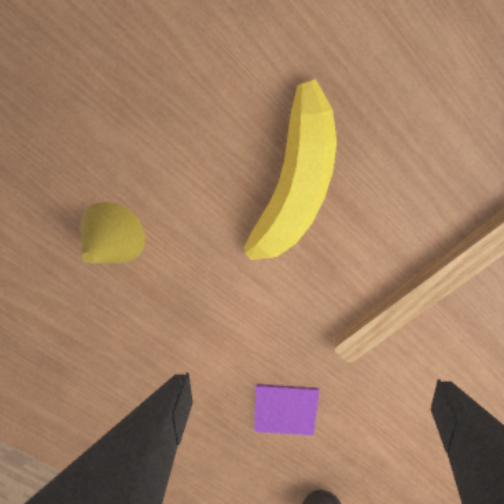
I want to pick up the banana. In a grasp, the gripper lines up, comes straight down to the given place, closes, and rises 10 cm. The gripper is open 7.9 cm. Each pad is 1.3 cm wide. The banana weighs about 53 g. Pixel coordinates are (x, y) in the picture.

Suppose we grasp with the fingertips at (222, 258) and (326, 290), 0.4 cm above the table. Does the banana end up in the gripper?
No.
